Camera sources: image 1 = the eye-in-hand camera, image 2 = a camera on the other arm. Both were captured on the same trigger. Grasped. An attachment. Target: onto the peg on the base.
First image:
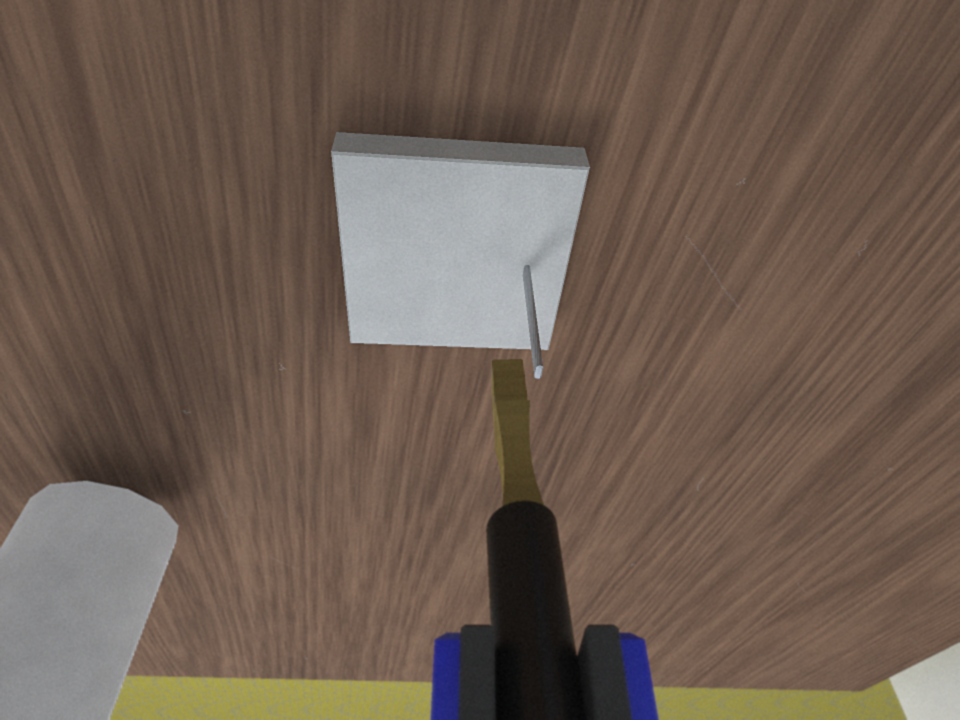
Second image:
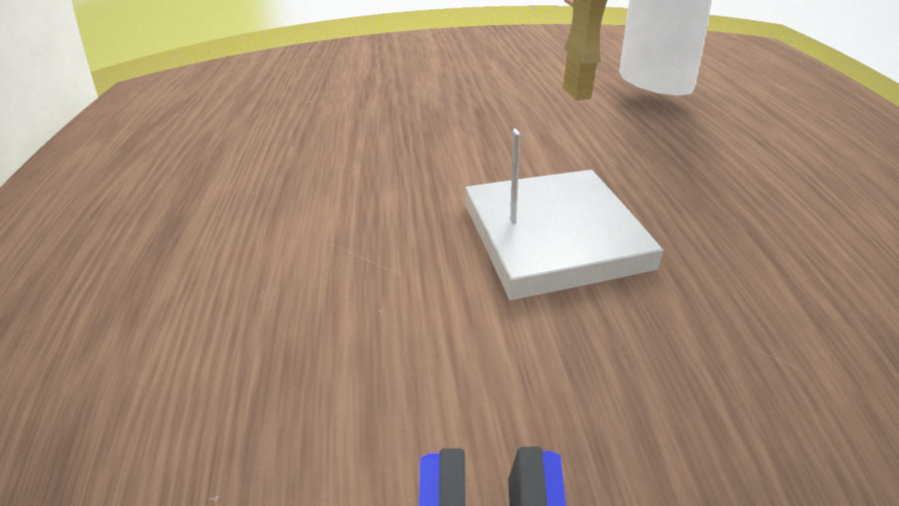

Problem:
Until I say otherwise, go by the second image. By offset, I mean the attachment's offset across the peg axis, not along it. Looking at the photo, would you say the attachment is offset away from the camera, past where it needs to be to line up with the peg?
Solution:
No
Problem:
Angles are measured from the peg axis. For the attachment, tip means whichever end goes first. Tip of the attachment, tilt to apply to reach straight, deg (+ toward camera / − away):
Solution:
6°
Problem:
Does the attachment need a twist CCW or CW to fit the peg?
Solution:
It needs a 5° twist CW.
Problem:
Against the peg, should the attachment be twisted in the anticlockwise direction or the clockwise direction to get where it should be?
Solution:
clockwise
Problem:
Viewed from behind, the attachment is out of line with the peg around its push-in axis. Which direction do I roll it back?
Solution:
Clockwise
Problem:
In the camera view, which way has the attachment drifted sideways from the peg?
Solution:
To the right
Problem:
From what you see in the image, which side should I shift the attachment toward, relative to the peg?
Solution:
The left
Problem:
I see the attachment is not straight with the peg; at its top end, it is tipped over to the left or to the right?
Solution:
It is tipped to the right.
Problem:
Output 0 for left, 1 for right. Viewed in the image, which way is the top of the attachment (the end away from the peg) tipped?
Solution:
1
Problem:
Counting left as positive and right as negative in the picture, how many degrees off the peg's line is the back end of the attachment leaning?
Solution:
-3°
